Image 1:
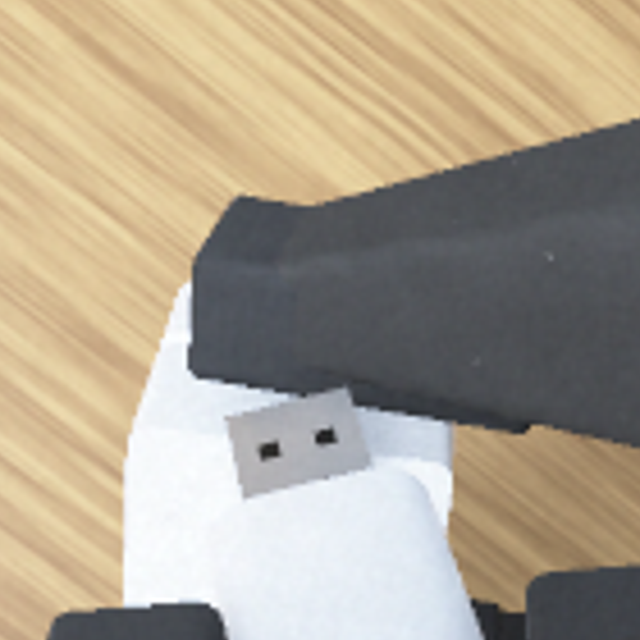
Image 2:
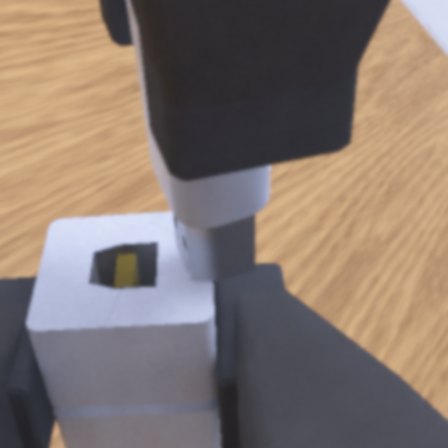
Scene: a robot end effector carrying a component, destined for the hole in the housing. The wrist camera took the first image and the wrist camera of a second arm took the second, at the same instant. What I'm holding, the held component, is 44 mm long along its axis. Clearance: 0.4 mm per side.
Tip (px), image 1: (297, 448)
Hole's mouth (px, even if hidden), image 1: (281, 578)
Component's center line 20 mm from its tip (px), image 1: (345, 624)
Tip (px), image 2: (213, 255)
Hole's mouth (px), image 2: (124, 265)
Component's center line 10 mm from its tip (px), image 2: (209, 194)
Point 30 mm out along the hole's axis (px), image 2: (80, 3)
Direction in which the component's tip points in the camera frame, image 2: [0.10, 0.56, 0.83]
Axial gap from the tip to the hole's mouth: 1 mm
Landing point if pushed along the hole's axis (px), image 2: (213, 262)
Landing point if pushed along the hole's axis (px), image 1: (299, 441)

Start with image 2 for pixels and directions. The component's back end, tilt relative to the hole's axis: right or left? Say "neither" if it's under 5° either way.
neither

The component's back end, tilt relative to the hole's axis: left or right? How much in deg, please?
Left, 1°

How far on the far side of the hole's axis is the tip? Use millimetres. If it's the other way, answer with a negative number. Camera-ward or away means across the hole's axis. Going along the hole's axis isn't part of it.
-1

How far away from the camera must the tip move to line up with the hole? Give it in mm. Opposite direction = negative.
1

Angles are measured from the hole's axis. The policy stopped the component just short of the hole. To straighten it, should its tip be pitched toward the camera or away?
Its tip should be pitched toward the camera.

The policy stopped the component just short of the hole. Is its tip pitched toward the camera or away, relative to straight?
Its tip is pitched away from the camera.

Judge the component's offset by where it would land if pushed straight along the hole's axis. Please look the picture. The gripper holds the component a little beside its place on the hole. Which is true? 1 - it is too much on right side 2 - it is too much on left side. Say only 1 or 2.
1

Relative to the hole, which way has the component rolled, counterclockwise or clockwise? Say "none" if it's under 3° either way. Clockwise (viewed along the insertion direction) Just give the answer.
Counterclockwise

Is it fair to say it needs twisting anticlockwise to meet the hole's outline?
No

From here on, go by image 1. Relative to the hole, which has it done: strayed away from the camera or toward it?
toward

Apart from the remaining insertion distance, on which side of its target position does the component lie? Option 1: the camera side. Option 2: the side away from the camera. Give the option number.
1
